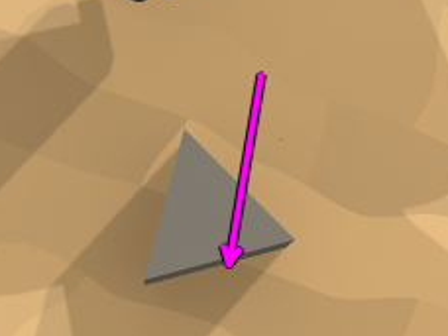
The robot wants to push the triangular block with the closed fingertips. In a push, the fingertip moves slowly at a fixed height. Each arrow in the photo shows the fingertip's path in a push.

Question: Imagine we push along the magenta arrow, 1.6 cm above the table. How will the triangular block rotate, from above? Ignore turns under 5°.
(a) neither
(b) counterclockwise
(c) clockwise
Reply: c
